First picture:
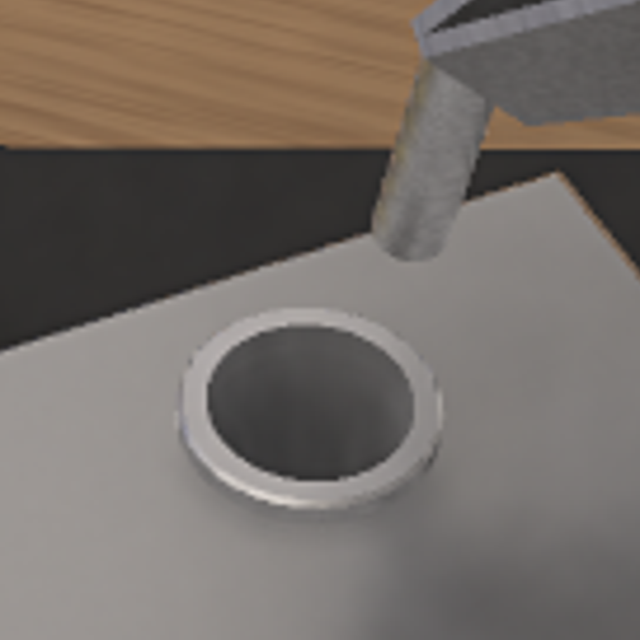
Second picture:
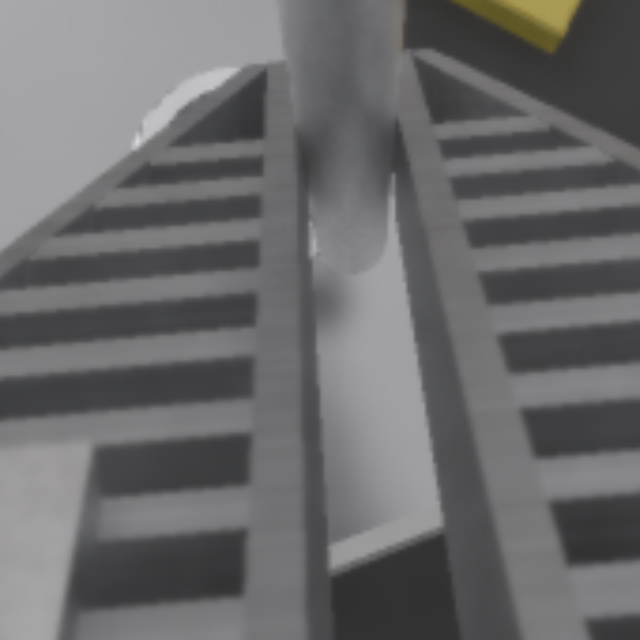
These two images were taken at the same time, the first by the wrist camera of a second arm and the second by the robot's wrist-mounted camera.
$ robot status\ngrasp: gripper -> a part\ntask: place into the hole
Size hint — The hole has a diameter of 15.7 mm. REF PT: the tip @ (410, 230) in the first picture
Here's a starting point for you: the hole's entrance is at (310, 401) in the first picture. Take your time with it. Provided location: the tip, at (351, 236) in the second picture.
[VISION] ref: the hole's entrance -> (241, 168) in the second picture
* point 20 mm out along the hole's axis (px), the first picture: (327, 216)
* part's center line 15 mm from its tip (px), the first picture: (450, 105)
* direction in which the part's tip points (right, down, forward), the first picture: [-0.07, 0.55, 0.83]
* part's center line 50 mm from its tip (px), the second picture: (342, 36)
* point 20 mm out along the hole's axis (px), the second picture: (257, 86)
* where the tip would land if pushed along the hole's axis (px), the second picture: (337, 264)
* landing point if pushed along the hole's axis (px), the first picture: (400, 310)
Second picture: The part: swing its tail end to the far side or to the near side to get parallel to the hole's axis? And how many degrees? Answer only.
far side, 7°
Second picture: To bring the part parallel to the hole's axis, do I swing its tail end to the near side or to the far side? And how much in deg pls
far side, 7°
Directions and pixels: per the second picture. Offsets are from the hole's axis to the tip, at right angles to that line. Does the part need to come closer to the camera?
No.
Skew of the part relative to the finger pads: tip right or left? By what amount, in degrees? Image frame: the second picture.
0°
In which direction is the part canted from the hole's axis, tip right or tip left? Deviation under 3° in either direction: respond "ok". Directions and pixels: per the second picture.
right
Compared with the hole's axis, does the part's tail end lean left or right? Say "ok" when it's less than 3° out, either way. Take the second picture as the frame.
left
